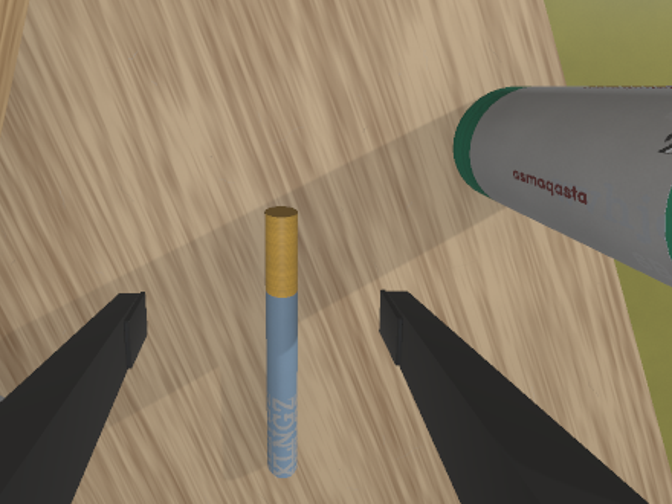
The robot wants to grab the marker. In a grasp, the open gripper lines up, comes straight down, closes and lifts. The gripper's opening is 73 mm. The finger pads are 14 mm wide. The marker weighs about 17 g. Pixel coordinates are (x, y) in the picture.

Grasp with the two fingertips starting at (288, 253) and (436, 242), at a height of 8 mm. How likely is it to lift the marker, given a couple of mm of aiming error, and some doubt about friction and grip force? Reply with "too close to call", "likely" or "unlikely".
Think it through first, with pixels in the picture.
Way in: a finger hits the marker at (282, 274).
Answer: unlikely
